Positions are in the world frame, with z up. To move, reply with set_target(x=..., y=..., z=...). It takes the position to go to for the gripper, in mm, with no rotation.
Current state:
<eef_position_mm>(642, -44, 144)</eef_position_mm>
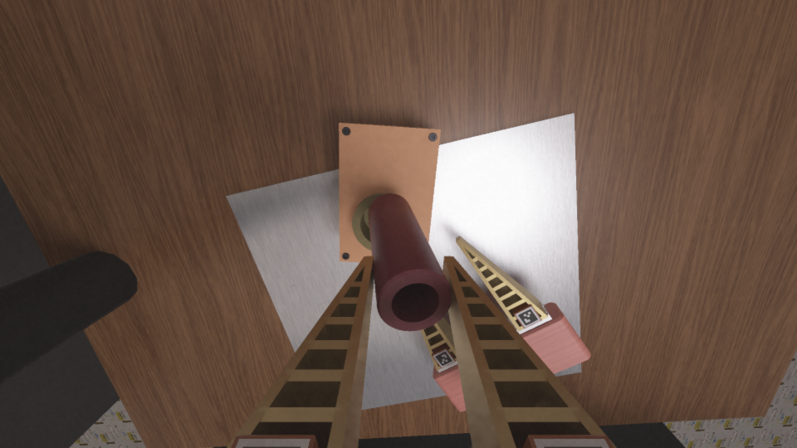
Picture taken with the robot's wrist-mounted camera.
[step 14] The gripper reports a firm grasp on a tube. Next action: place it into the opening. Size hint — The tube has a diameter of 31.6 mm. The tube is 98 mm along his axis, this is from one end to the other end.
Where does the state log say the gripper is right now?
(642, -44, 144)
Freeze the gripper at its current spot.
set_target(x=642, y=-44, z=144)
